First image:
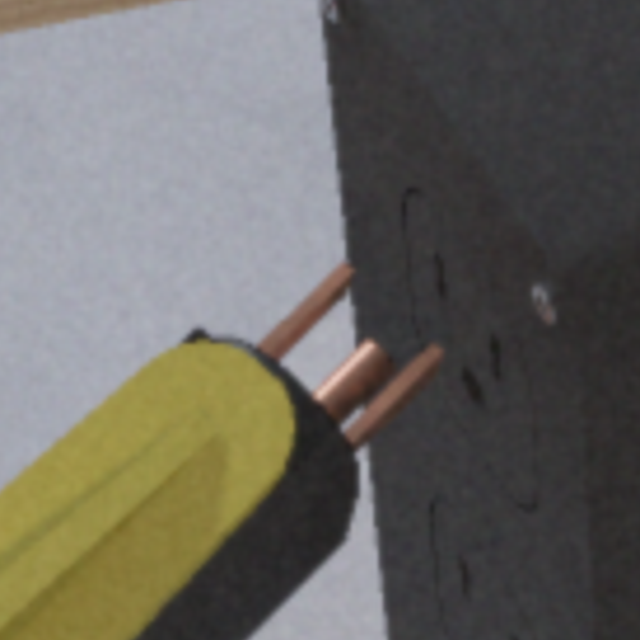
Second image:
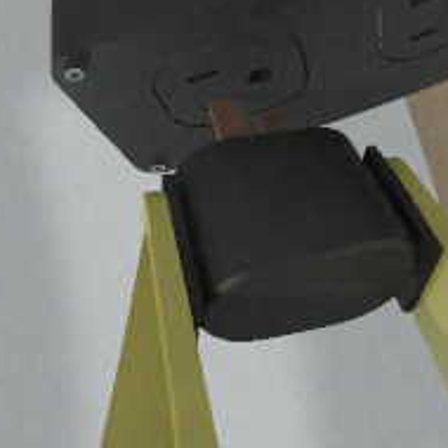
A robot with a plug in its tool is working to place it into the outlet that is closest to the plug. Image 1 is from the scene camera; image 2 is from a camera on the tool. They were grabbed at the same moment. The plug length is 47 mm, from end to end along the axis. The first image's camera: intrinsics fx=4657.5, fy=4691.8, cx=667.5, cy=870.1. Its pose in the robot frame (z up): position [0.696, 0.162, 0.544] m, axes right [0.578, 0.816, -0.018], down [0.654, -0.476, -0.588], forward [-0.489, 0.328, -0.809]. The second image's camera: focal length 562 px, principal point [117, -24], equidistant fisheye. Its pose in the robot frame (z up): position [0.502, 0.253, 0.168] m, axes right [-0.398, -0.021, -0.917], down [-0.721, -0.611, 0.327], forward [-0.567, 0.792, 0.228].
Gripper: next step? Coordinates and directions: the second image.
Tilt the plug's tail end 6° left and 21° farther from the camera, pivoting on its leading end. Roll it 23° counterclockwise, as seen from its tail end. Move the plug 5.9 mm closer to the camera. Then push it straight in.
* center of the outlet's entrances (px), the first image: [470, 351]
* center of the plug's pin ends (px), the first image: [387, 334]
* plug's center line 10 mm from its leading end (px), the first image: [323, 397]
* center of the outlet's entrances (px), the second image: [233, 84]
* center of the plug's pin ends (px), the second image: [243, 123]
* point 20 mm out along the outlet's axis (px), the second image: [252, 166]
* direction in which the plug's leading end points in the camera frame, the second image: [-0.07, -0.38, 0.92]
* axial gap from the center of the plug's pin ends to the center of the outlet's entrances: 6.8 mm
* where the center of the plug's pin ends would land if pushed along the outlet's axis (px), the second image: [237, 98]
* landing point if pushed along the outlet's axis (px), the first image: [445, 311]
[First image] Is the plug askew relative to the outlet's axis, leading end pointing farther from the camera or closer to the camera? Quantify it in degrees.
farther, 6°
